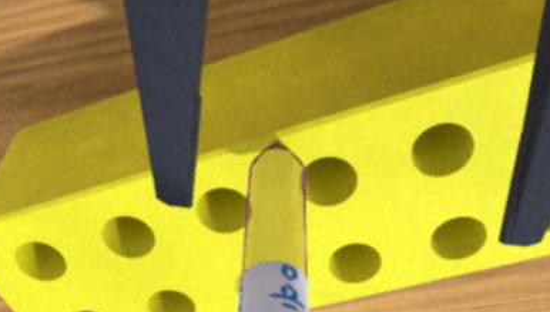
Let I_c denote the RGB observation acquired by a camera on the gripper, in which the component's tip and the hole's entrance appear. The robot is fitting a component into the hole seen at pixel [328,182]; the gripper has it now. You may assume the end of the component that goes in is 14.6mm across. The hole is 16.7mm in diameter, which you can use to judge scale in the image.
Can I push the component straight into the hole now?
No. Move the component 14 mm right and 13 mm away from the camera. Then push it straight in.
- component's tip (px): (277, 146)
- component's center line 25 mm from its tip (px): (276, 201)
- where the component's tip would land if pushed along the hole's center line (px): (277, 143)
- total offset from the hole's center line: 19 mm
